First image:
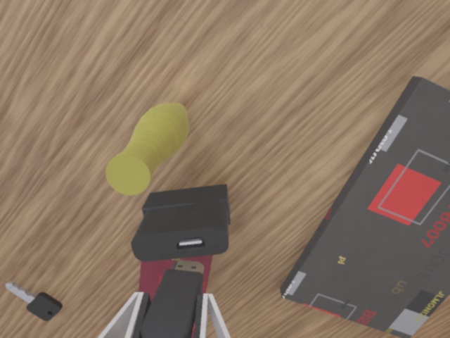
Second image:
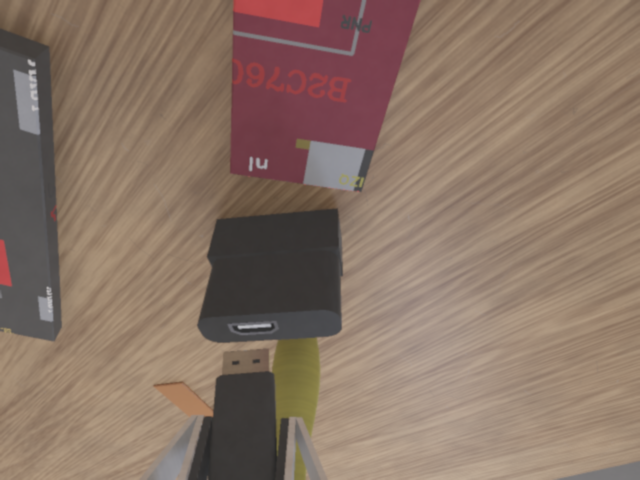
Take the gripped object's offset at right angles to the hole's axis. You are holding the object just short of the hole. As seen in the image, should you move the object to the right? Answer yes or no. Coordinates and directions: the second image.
Yes
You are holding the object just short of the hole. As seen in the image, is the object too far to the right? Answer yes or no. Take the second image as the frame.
No
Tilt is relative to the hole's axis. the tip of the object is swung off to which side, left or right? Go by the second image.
left
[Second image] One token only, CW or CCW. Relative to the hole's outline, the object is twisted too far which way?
CW
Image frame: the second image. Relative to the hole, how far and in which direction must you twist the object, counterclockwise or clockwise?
Twist it 9° counterclockwise.
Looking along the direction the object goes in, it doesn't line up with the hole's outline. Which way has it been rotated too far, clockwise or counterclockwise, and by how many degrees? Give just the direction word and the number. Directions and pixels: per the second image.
clockwise 9
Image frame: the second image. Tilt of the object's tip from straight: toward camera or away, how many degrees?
Away, 2°
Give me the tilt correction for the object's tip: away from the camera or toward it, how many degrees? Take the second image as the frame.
Toward the camera, 2°
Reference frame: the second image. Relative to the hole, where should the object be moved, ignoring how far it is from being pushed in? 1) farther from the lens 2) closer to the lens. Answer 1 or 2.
1
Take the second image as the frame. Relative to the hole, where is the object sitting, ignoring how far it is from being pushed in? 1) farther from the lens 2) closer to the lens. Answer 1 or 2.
2
